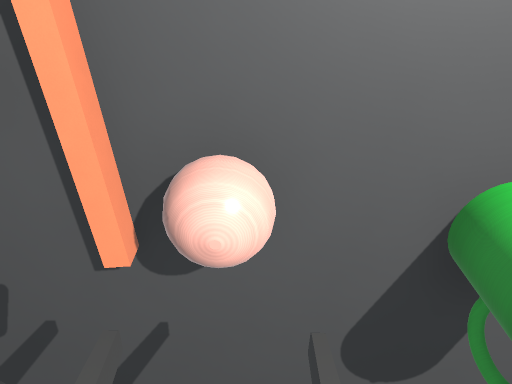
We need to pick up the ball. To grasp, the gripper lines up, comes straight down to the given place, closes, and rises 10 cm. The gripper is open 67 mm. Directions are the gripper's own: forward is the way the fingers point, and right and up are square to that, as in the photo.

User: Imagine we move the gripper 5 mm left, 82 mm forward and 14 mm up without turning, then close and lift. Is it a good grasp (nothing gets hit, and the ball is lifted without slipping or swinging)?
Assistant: Yes.

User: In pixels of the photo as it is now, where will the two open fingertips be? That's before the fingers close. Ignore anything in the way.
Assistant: [154, 192] and [281, 195]

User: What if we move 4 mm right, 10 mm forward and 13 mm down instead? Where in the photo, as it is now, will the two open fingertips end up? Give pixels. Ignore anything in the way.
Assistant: [143, 341] and [312, 343]

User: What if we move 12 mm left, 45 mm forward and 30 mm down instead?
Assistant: [132, 306] and [267, 308]

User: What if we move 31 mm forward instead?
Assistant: [142, 279] and [299, 281]

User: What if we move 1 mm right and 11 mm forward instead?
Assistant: [131, 314] and [307, 317]

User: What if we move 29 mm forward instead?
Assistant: [141, 283] and [300, 286]

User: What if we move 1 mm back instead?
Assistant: [119, 342] and [309, 345]
